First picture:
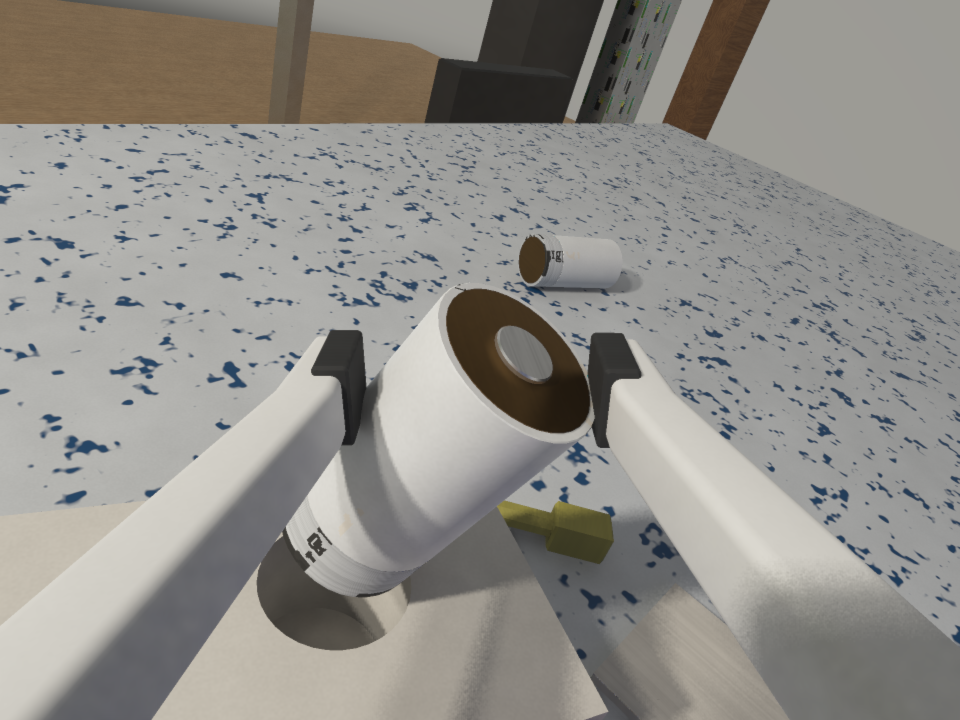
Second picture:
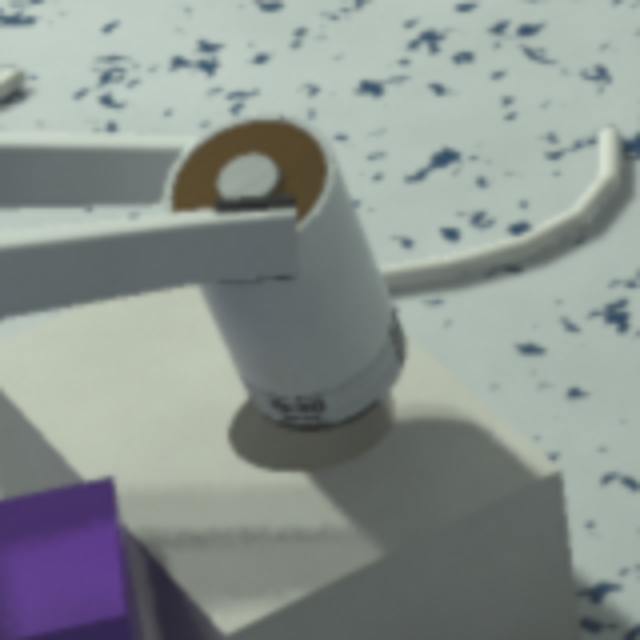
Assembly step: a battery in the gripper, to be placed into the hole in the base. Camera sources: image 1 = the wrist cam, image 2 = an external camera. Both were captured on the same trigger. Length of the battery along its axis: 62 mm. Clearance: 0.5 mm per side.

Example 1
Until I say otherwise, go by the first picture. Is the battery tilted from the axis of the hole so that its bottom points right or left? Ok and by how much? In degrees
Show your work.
Bottom at (351,523)
50 mm back along its center line: (483,394)
If it were straight, that would be at (398,334)
The difference has a component of 95.4 px right
At about 5.66 px/mm, that's 95.4 / 5.66 = 16.9 mm
Its back end leans asin(16.9 / 50) = 20° that way, so its bottom points left
Answer: Left, 20°
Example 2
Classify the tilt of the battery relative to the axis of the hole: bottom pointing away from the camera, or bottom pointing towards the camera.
Away
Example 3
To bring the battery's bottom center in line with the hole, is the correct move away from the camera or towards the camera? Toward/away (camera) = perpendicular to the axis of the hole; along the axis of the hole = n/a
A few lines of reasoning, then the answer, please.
The first picture: bottom at (351,523), hole at (336,579)
The second picture: bottom at (326,362), hole at (312,420)
Let g be the gap along the axis, d the offset away from the first picture's camera, and s the offset to the right in the first picture
s ≈ 0.3 mm
In the first picture it looks 11.8 mm out along the axis: 0.61 g + 0.8 d = 11.8
In the second picture it looks 11.0 mm out along the axis: 0.82 g - 0.02 d - 0.58 s = 11.0
Solving: g = 13.7 mm, d = 4.3 mm
Answer: Towards
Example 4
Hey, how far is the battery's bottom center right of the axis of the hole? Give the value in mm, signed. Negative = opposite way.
0.3
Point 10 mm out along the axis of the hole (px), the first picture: (343,550)
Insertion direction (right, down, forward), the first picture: [-0.27, 0.80, 0.53]
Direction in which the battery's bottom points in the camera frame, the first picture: [-0.57, 0.59, 0.57]
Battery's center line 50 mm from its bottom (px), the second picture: (263,216)
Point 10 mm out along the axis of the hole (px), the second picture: (306,380)
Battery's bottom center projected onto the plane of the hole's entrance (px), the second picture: (334,417)
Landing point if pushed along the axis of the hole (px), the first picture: (342,564)
